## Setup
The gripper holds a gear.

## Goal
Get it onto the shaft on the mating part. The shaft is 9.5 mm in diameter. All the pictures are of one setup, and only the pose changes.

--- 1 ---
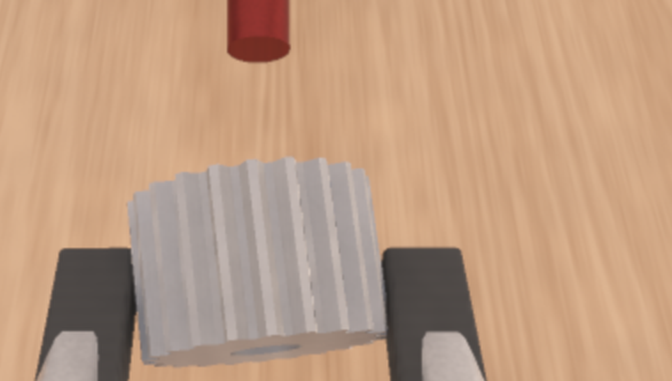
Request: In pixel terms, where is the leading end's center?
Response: [247, 194]

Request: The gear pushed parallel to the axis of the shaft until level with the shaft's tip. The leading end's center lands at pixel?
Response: [247, 45]

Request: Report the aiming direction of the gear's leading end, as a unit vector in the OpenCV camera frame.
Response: [-0.11, -0.97, 0.20]

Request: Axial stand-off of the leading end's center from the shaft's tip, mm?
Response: 22.7 mm

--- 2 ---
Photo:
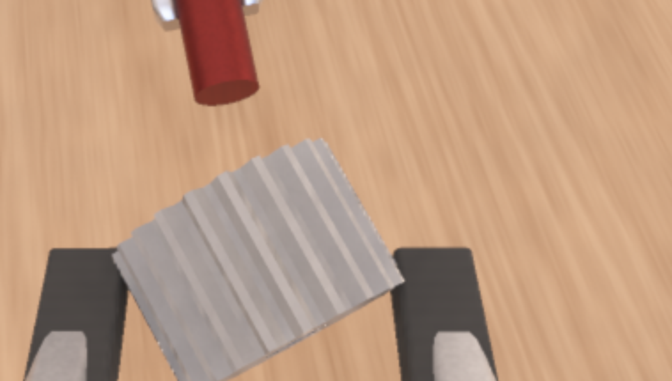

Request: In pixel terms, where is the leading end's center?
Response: [220, 202]

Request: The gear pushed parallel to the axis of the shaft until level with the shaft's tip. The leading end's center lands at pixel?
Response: [200, 103]

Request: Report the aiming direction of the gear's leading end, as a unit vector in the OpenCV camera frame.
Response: [-0.47, -0.87, 0.13]

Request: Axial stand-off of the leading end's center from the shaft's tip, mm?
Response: 14.9 mm

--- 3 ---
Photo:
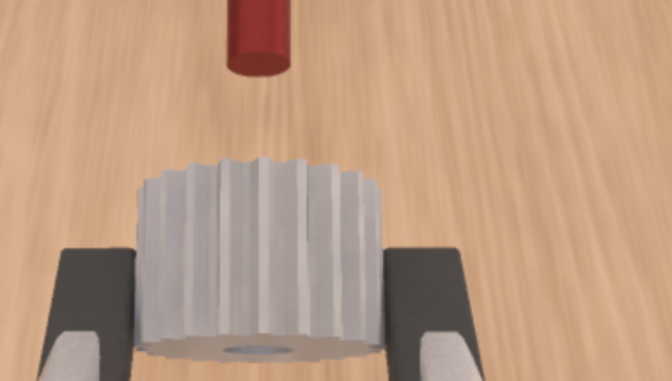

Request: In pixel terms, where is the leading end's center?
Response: [258, 194]

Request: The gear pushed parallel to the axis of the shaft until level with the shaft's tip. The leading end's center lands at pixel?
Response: [258, 65]

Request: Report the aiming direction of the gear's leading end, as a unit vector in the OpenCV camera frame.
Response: [0.01, -0.98, 0.21]

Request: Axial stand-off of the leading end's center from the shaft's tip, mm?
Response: 19.5 mm

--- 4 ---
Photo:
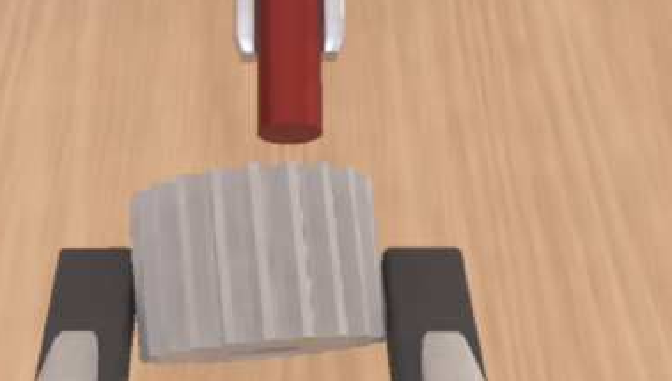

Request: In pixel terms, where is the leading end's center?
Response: [249, 194]

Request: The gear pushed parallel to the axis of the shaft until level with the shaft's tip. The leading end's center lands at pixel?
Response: [249, 134]

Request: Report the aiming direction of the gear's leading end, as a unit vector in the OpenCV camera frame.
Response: [-0.09, -0.98, 0.17]

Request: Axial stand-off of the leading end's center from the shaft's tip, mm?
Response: 8.9 mm

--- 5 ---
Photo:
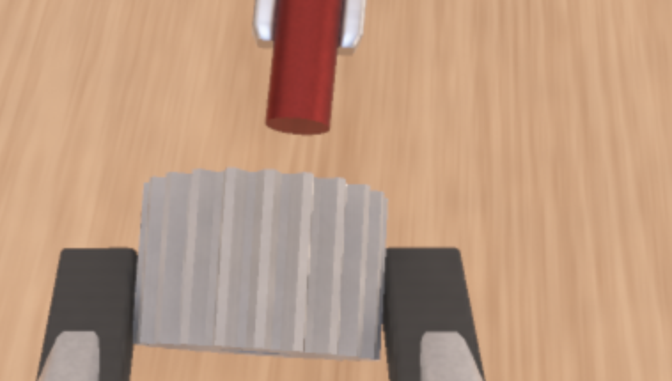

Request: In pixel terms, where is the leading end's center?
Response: [264, 194]

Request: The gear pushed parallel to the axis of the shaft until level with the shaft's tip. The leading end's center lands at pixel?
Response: [272, 119]

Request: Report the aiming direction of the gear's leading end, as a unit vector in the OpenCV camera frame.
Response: [0.07, -0.99, 0.12]

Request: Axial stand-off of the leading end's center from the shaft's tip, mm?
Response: 10.8 mm

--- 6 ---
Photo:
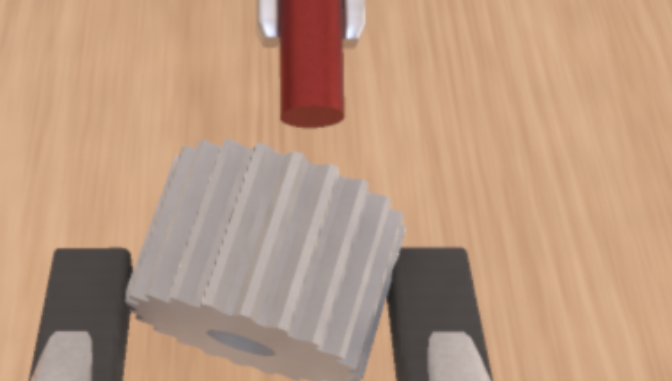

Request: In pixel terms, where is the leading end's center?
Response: [288, 197]

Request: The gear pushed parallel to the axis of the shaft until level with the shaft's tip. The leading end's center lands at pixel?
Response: [287, 114]

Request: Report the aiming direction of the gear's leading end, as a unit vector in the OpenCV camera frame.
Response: [0.31, -0.91, 0.26]

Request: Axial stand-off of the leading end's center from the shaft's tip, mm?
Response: 12.5 mm

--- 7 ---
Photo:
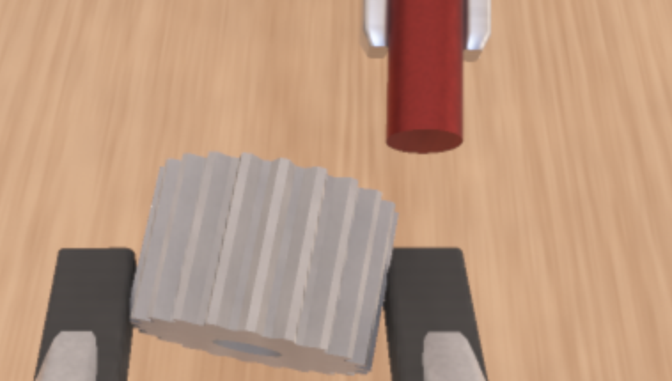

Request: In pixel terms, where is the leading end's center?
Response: [277, 195]

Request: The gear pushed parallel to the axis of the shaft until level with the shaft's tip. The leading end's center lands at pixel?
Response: [278, 177]

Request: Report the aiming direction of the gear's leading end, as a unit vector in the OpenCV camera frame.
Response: [0.20, -0.96, 0.20]

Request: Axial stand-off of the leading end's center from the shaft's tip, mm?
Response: 2.7 mm

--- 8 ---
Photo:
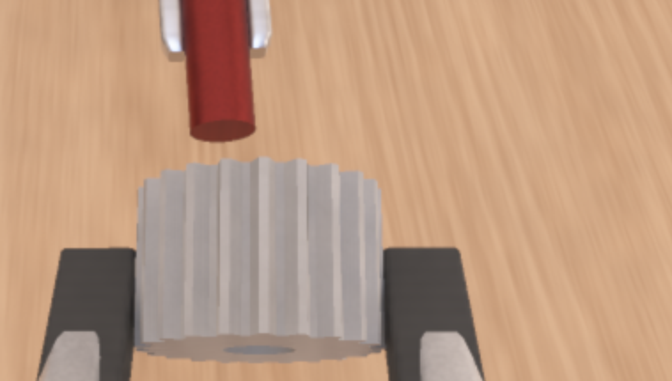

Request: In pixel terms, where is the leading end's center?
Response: [258, 194]

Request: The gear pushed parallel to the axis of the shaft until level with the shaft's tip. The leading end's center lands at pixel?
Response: [254, 133]

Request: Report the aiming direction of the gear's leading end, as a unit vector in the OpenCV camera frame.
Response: [0.01, -0.98, 0.21]

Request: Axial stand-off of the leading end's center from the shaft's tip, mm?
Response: 9.1 mm
